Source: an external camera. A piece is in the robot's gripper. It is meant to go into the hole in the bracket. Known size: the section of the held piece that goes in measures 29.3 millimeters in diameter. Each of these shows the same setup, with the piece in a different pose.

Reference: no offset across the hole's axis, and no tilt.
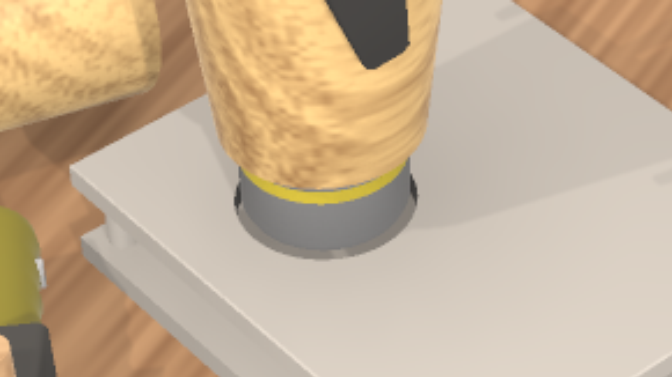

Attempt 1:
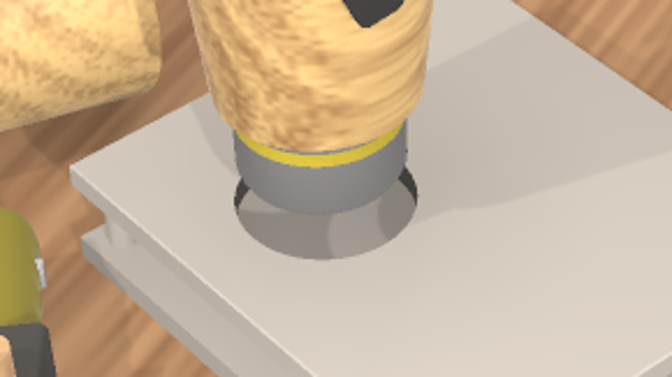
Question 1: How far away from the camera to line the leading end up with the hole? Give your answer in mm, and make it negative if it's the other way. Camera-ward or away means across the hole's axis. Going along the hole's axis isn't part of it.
-0.9
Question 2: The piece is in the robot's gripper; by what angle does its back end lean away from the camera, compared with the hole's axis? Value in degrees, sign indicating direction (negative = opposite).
0
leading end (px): [321, 160]
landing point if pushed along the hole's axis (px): [323, 194]

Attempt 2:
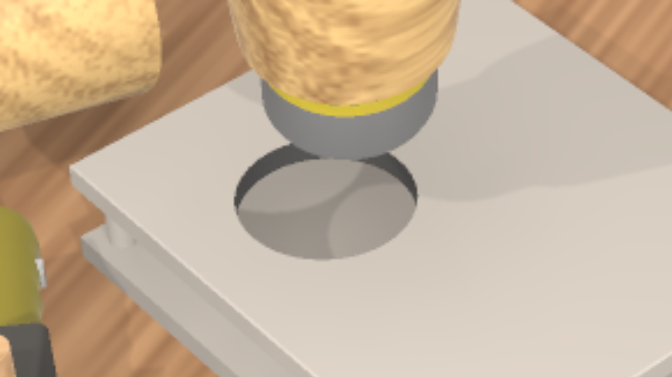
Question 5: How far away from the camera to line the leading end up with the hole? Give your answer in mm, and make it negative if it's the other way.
-2.2
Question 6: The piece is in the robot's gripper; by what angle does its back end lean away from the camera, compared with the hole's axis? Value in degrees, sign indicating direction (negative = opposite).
-7
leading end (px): [350, 97]
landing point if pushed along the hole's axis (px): [353, 187]
